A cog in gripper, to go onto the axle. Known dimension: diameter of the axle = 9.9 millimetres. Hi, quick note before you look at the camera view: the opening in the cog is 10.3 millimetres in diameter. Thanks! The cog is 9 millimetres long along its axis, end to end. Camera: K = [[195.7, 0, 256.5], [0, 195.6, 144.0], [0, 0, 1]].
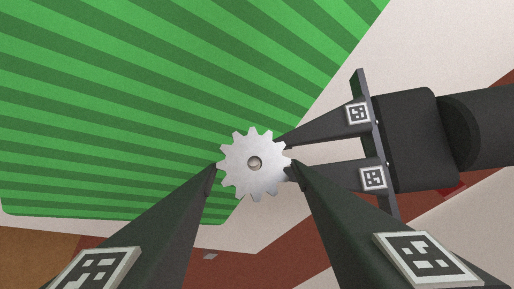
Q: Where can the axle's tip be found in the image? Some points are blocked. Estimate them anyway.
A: [253, 159]
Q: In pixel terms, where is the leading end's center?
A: [253, 164]
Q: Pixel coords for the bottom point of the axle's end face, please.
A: [253, 166]
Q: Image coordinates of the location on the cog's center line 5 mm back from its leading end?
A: [254, 163]
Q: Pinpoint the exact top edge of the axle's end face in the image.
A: [253, 153]
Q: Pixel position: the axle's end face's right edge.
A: [259, 159]
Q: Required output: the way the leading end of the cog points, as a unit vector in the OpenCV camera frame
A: [-0.12, 0.19, 0.97]
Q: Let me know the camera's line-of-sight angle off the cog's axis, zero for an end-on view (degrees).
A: 8°
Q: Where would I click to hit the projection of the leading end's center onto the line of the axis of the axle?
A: [253, 159]
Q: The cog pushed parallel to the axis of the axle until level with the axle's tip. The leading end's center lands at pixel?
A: [253, 164]
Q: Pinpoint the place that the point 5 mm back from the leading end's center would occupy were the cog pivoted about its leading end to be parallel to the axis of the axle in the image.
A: [253, 163]
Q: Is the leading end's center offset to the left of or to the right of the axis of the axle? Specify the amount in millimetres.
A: Right, 0.2 mm
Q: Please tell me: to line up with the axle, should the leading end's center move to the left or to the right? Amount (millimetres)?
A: Left, 0.2 mm
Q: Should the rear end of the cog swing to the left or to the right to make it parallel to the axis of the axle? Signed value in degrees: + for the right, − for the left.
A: -6
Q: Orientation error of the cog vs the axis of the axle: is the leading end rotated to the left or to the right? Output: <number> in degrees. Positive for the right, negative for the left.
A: -6
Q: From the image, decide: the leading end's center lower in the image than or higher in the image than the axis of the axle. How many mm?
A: Lower, 3.9 mm
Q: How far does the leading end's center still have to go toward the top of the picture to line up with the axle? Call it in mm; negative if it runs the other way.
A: 3.9
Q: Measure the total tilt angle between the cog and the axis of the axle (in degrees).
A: 6°
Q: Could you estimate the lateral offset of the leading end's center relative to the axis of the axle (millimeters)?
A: 3.9 mm
